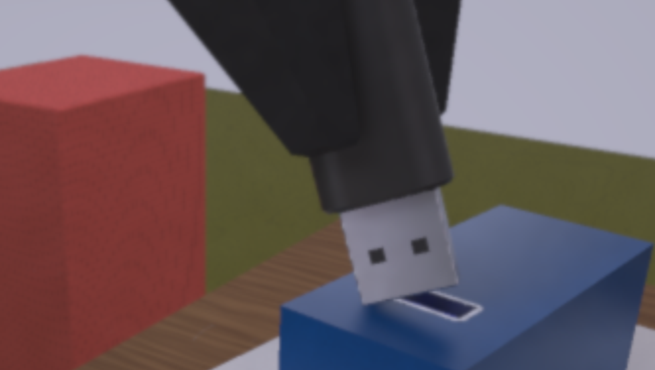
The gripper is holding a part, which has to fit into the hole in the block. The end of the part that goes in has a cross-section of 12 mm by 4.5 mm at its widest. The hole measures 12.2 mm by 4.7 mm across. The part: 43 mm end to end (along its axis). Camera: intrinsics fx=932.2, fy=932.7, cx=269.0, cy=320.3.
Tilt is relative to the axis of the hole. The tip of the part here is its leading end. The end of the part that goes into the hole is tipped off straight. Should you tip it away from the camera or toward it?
away

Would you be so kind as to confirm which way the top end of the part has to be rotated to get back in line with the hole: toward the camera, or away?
Toward

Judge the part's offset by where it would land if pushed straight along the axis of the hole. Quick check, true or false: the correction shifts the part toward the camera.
False

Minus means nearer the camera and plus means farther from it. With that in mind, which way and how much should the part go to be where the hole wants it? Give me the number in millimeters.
+4.0 mm

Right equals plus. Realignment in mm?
1.9 mm

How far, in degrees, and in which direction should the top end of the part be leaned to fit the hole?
19° to the right

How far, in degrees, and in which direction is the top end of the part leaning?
19° to the left

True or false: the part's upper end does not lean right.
true
